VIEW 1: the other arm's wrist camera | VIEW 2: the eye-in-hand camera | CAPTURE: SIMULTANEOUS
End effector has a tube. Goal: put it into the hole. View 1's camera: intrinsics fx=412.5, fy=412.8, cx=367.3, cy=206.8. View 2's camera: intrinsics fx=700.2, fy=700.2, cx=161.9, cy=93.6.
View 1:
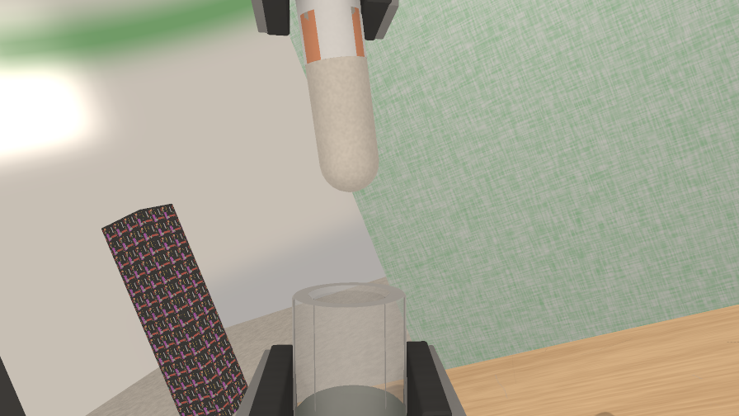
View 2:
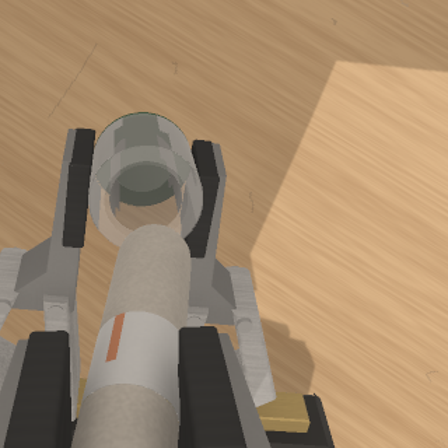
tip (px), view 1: (353, 191)
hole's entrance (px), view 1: (349, 293)
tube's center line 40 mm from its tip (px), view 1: (330, 22)
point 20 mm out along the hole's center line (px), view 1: (348, 212)
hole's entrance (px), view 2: (146, 200)
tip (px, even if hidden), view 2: (157, 241)
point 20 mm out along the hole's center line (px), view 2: (149, 237)
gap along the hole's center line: 25 mm
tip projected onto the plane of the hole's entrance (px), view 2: (151, 194)
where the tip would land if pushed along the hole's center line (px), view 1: (354, 291)
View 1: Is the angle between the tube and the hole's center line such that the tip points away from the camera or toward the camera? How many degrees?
away, 9 degrees
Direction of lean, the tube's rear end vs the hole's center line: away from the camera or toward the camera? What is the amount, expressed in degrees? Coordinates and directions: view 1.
toward, 9 degrees
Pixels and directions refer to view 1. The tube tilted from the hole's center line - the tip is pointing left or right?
right
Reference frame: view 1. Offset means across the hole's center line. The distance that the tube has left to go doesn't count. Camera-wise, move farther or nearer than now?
Nearer
